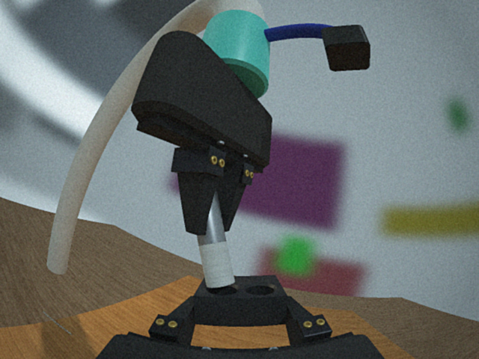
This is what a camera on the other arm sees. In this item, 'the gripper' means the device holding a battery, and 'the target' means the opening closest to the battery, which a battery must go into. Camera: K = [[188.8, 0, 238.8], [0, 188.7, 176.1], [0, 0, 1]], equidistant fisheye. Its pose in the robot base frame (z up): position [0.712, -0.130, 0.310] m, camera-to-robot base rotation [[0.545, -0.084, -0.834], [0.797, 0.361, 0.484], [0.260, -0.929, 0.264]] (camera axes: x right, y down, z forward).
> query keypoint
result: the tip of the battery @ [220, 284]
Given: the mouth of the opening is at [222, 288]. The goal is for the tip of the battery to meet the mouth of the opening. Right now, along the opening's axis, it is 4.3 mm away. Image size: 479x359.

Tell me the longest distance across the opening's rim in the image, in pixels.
29 px

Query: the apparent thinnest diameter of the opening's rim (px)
11 px

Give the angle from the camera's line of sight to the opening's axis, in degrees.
67°

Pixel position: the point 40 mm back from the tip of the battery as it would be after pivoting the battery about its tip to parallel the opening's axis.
[220, 231]

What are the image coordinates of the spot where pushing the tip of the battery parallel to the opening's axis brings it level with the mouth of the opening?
[221, 289]

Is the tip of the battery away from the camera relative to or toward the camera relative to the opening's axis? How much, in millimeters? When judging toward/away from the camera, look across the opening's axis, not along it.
toward, 2 mm

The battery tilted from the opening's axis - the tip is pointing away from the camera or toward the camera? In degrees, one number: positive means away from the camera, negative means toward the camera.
-10

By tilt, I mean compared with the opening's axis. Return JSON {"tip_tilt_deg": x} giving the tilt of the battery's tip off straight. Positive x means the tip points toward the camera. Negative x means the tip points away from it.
{"tip_tilt_deg": 10}

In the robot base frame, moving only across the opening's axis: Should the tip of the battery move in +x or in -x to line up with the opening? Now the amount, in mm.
-x, 1 mm

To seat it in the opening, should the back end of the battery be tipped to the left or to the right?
right

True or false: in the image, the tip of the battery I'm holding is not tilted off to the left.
True

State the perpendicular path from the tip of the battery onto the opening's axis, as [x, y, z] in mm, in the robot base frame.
[-1.1, 2.0, 0.5]

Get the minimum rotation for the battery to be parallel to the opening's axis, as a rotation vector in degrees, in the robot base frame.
[-5, 13, 3]

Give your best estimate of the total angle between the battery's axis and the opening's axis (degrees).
15°
